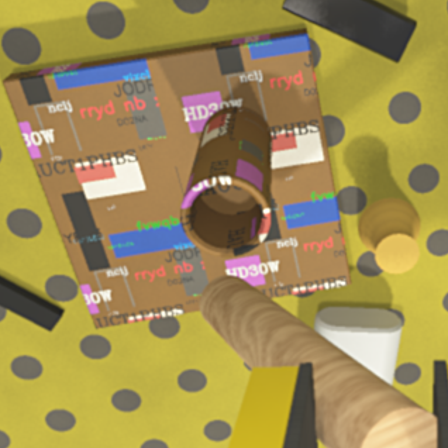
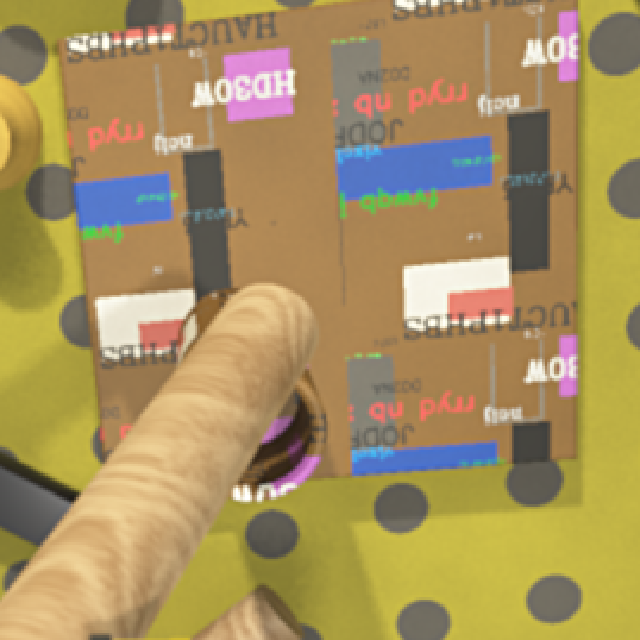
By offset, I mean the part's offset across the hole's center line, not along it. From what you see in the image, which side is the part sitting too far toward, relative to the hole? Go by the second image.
The right
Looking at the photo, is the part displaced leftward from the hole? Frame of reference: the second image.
No
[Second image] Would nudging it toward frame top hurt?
Yes
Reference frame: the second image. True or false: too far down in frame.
False
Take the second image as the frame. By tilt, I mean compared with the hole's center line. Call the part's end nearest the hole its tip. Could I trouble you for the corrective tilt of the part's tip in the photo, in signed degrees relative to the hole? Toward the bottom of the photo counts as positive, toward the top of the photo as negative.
+15°
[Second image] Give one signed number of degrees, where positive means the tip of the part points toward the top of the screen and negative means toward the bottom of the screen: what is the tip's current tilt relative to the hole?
15
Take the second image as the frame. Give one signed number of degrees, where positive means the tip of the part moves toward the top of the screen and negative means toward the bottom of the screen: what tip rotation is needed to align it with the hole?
-15
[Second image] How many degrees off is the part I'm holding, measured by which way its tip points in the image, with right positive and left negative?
20°
